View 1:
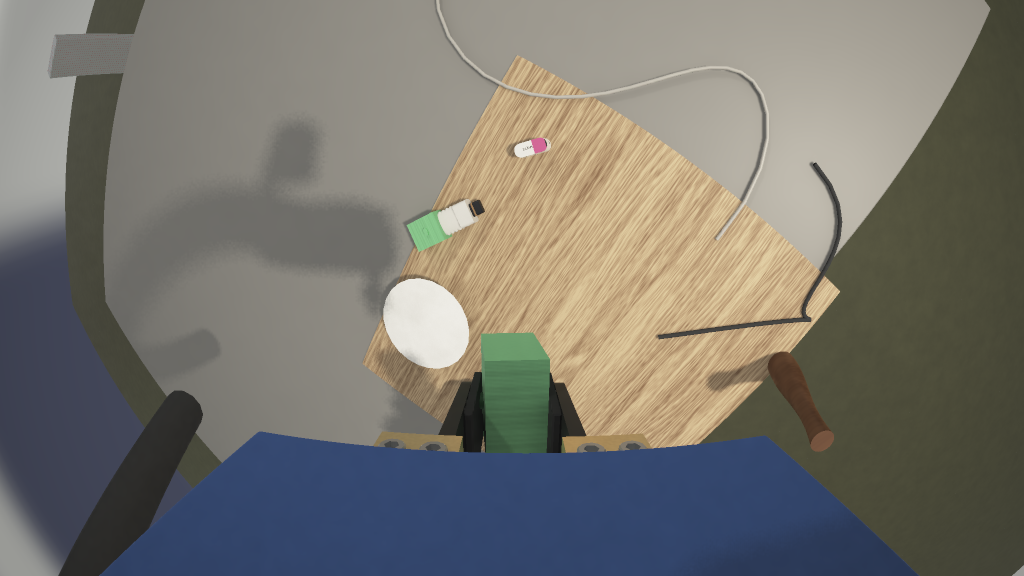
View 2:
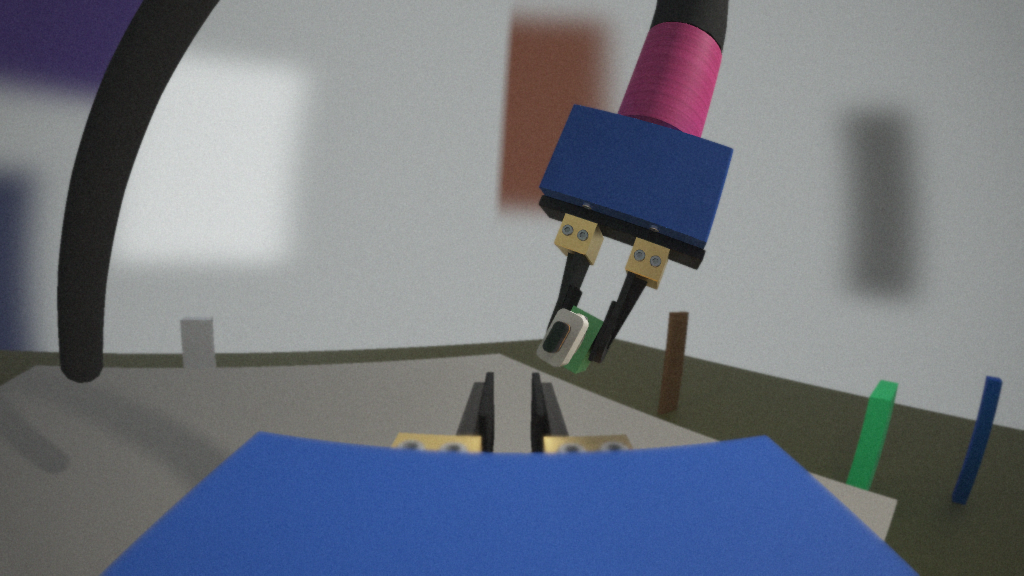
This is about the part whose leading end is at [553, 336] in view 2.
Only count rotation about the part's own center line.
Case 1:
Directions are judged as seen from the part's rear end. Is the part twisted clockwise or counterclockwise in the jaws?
counterclockwise

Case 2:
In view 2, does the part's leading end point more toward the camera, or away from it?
toward
